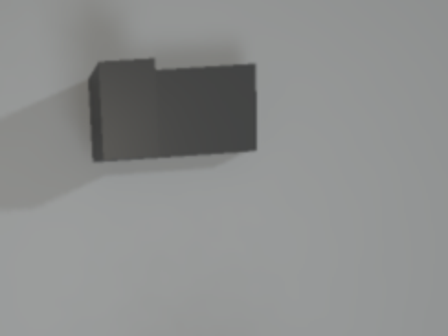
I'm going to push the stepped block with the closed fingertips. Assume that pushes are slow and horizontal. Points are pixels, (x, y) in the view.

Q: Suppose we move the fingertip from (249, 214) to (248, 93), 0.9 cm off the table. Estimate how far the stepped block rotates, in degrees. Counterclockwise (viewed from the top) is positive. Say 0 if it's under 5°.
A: 30
